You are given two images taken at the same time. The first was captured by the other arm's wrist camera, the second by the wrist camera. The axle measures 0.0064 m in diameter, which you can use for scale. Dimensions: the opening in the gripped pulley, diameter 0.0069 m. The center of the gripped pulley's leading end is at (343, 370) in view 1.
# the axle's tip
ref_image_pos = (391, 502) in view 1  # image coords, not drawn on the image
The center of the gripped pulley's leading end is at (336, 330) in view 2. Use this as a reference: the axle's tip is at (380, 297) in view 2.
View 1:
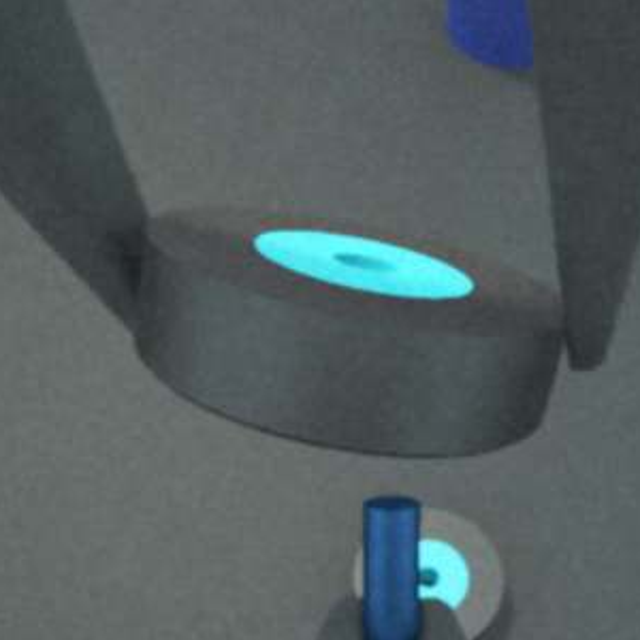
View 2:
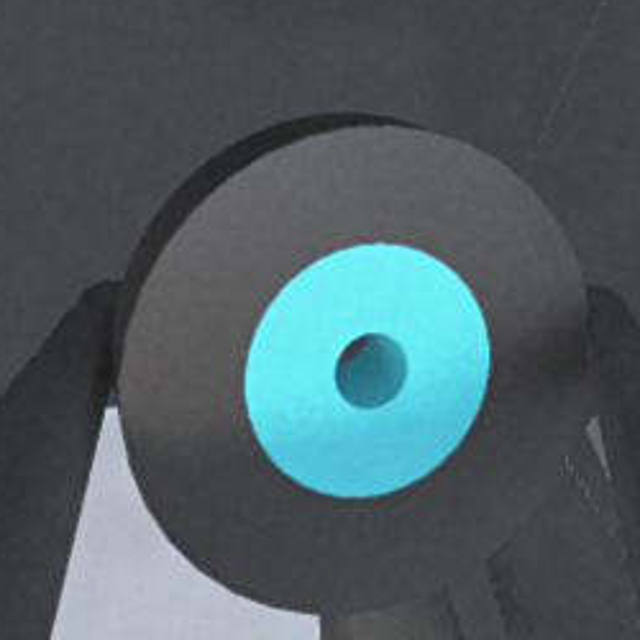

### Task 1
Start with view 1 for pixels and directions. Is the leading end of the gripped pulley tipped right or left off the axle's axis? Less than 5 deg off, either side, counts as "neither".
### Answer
Left
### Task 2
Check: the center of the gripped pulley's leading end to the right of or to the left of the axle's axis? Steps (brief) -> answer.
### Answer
Leading end at (343, 370), axle at (391, 502)
Gap along the axis ≈ 14.6 mm
Pushed straight on, it lands at (344, 501)
Its miss has a component of 47.4 px left
Scale that way ≈ 9.1 px/mm
Offset = 47.4 / 9.1 = 5.2 mm
Answer: Left
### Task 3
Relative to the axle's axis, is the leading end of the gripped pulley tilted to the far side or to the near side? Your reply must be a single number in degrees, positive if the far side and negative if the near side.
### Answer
12
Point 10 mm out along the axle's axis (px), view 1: (392, 413)
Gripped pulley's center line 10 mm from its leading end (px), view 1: (361, 281)
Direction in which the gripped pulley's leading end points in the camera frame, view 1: [-0.21, 0.91, 0.35]
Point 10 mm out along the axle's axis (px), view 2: (385, 311)
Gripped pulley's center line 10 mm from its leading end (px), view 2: (365, 363)
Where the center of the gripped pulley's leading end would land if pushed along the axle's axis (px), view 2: (335, 308)
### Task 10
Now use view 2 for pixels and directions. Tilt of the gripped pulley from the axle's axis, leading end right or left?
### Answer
Left
